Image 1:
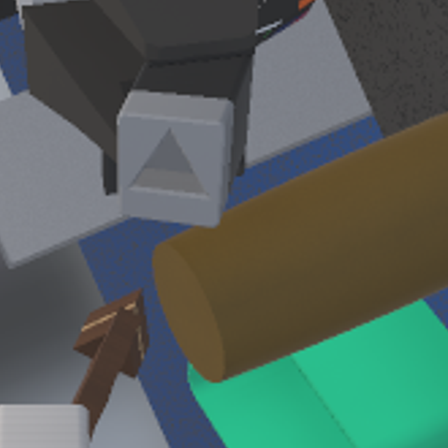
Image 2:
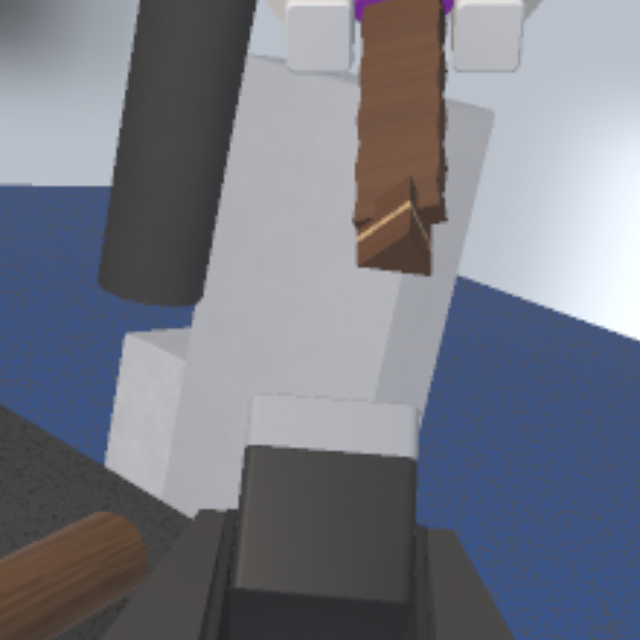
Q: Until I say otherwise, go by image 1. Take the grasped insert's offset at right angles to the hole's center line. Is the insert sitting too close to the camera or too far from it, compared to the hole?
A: Too far

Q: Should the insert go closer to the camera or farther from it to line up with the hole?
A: Closer

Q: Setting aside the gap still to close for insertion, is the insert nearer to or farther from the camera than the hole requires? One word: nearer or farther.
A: farther

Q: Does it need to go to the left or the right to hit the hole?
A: left

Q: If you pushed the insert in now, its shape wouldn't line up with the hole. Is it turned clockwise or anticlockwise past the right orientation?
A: It's turned clockwise past it.

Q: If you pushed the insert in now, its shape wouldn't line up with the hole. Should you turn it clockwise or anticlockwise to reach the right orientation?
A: Turn it anticlockwise.

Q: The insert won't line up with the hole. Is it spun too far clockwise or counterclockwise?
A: It's spun 22° too far clockwise.
